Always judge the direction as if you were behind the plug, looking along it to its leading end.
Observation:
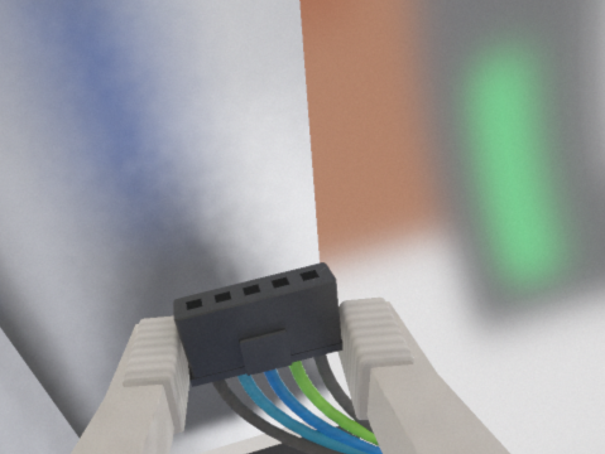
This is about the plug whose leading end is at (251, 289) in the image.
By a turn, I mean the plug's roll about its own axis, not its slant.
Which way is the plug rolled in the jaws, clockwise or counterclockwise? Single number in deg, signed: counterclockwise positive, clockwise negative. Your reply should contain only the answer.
-8
